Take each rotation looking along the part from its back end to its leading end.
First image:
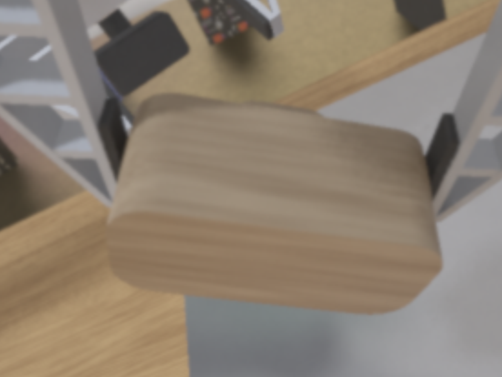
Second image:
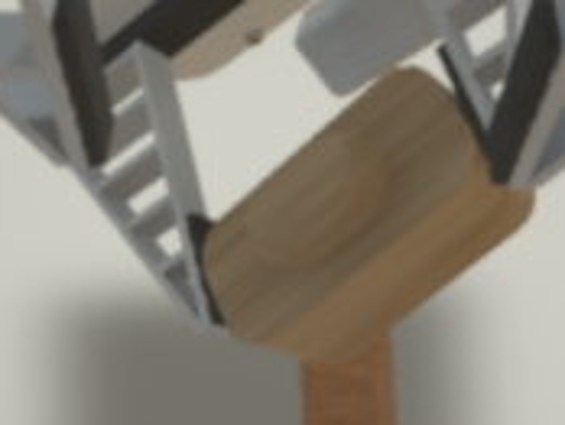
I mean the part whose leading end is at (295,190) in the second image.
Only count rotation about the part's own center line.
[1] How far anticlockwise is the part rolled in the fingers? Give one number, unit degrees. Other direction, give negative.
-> -9
